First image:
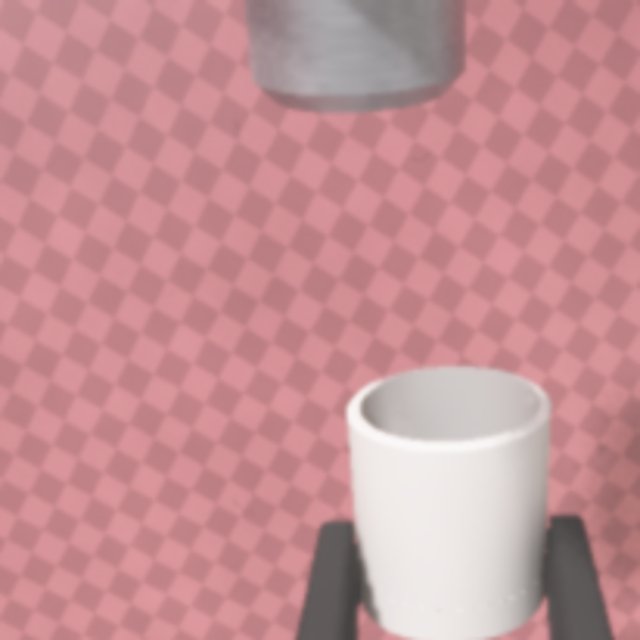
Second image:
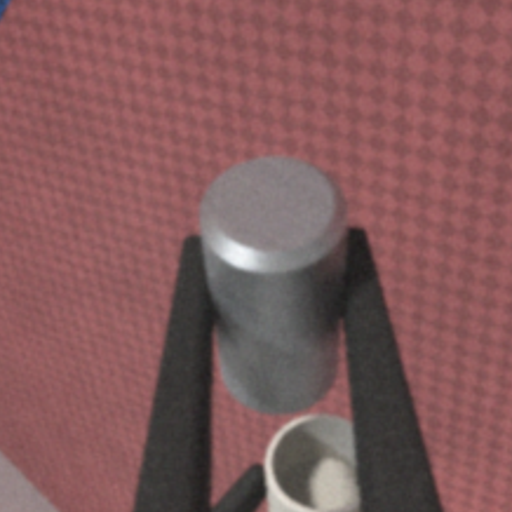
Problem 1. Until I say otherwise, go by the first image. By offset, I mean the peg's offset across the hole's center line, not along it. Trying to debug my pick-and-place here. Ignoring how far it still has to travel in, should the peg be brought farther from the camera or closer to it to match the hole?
Farther

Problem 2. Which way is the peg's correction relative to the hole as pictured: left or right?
Right

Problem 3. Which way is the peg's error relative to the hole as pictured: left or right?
Left

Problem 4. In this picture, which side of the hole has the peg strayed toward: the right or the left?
It has strayed toward the left.
